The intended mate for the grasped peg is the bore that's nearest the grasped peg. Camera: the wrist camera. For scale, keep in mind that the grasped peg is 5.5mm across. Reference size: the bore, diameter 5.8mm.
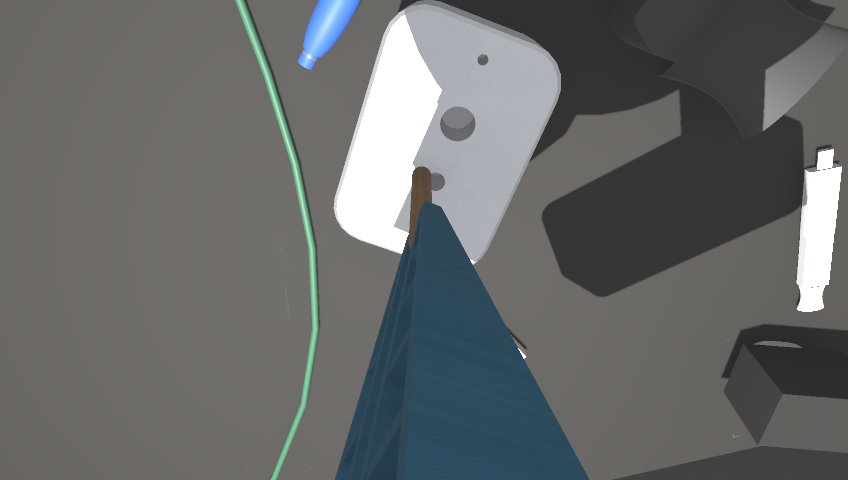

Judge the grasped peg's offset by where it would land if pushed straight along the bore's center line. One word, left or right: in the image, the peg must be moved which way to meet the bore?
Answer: right
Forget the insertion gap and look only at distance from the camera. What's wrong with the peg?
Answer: Too close to the camera.
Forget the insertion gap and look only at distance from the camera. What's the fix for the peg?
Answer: Move it away from the camera.
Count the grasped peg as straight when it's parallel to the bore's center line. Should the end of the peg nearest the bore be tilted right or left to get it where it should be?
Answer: right
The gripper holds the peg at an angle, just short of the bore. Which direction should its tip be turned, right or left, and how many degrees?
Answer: Right, 3 degrees
